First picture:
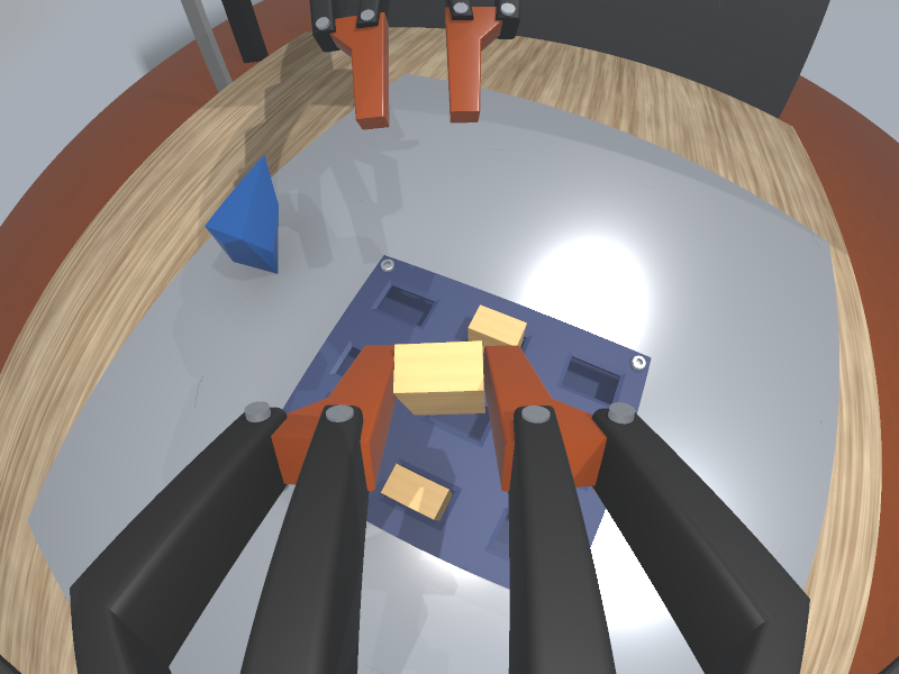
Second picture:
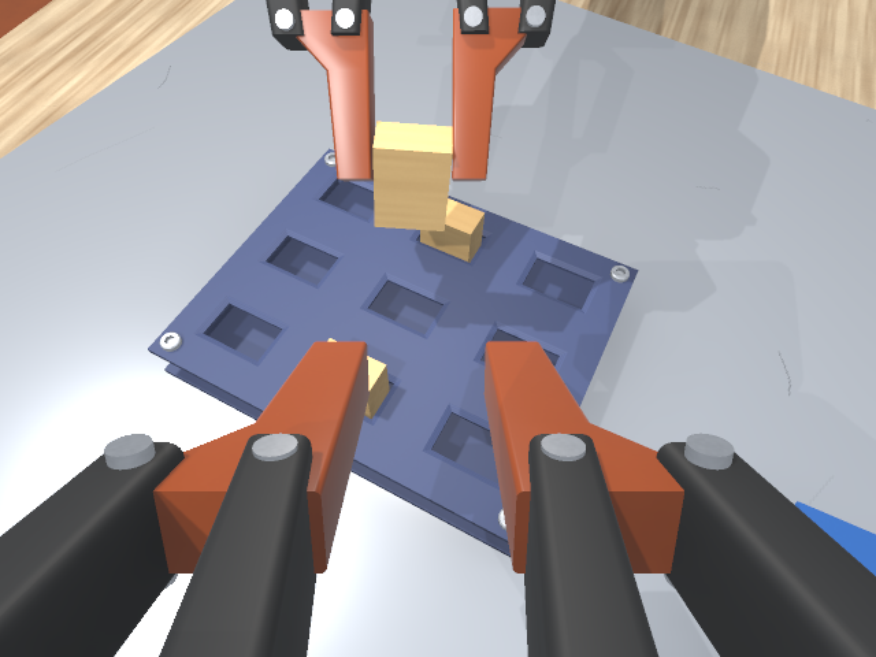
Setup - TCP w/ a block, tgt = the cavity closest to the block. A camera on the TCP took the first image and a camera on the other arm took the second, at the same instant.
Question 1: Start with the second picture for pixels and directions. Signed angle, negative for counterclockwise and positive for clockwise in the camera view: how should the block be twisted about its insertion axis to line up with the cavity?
26.1°

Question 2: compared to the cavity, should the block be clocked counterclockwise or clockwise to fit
clockwise

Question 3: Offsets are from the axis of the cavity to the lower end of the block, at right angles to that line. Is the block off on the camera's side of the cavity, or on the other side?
the other side

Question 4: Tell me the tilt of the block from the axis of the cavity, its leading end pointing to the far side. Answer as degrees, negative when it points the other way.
-5.3

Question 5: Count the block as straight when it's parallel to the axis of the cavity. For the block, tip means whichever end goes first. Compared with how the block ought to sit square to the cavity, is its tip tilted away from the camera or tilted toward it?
Toward it

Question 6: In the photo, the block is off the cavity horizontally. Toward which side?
The right side

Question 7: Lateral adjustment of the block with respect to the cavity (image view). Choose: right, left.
Left

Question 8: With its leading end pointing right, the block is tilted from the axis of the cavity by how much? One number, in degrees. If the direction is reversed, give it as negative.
-3.4

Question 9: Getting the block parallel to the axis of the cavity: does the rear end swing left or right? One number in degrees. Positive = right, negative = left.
-3.4

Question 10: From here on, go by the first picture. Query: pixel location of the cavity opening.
(460, 413)

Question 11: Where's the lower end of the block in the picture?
(449, 394)

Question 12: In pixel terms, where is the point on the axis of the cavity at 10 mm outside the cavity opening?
(459, 405)

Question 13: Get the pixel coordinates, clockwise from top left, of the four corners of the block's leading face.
(415, 376), (483, 374), (485, 413), (414, 415)

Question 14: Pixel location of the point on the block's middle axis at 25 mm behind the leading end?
(438, 369)

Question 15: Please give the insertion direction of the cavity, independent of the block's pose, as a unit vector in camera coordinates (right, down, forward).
[0.05, 0.46, 0.89]

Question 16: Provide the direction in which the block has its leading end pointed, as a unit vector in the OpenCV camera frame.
[0.10, 0.37, 0.92]

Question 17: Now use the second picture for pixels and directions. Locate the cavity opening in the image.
(405, 304)

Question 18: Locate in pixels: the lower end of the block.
(410, 215)

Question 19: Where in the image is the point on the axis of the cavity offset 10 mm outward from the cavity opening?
(404, 287)

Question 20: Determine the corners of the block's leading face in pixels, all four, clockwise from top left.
(378, 200), (444, 204), (444, 231), (374, 226)

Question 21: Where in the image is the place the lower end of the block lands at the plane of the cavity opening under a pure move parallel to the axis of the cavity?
(413, 291)

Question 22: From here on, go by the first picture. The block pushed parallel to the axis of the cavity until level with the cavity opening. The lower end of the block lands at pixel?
(454, 427)

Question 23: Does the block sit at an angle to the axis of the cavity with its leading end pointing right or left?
right
